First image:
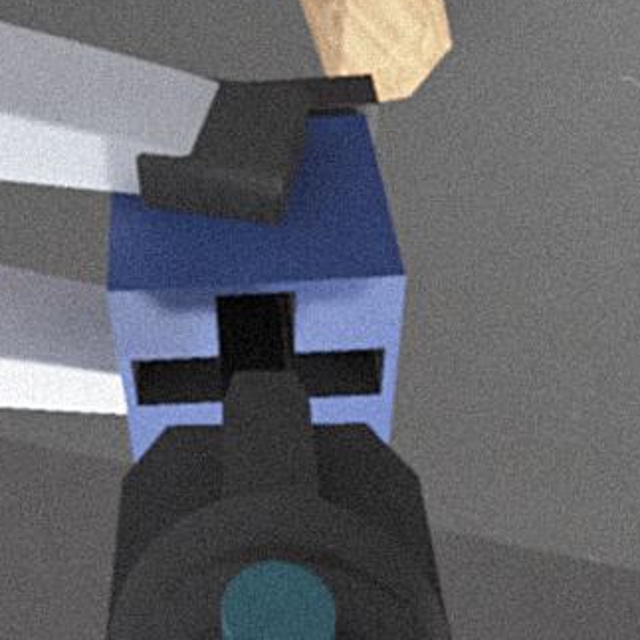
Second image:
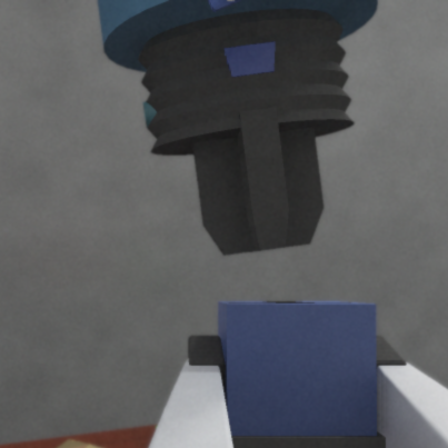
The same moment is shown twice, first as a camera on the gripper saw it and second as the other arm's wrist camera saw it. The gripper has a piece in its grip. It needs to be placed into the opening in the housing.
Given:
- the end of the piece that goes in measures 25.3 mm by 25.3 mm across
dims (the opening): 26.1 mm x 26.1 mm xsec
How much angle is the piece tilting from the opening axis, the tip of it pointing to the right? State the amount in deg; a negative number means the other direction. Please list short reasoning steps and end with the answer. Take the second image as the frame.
Tip at (266, 250)
50 mm back along its center line: (236, 17)
If it were straight, that would be at (265, 19)
The difference has a component of 28.5 px to the left
At about 4.68 px/mm, that's 28.5 / 4.68 = 6.1 mm
Its rear end leans asin(6.1 / 50) = 7° that way, so its tip points to the right
So: 7
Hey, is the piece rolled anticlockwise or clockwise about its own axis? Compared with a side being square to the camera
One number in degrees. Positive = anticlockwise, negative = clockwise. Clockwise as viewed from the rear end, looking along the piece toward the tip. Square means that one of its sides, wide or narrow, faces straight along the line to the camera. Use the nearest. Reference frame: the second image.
8
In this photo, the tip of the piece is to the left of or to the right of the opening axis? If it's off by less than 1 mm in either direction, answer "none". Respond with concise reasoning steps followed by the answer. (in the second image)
Tip at (266, 250), opening at (288, 302)
Gap along the axis ≈ 11.3 mm
Pushed straight in, it lands at (266, 302)
Its miss has a component of 22.0 px to the left
Scale that way ≈ 4.71 px/mm
Offset = 22.0 / 4.71 = 4.7 mm
So: left
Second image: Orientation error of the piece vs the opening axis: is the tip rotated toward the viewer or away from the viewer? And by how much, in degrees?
4° away
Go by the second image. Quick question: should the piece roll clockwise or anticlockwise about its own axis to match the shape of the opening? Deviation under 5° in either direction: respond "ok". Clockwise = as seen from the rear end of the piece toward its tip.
ok
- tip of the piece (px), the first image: (266, 442)
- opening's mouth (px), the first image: (257, 378)
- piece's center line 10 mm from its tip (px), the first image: (270, 531)
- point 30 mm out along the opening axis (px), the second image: (287, 163)
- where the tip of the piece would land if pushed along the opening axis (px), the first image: (257, 348)
